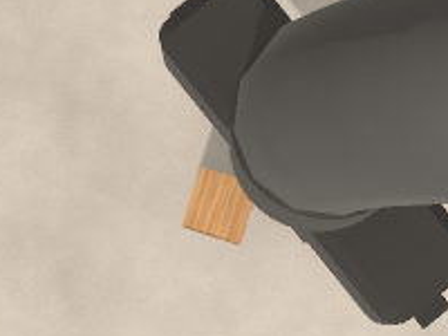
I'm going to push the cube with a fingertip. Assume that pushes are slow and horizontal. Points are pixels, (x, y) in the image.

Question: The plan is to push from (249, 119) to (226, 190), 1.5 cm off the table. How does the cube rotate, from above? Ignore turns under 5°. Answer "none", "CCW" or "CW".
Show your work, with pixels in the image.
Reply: In the image, it goes mostly down.
The center of mass is at (220, 206).
The push's line passes through the center of mass.
Pushing down, through the center of mass, slides it with almost no turn.
Answer: none
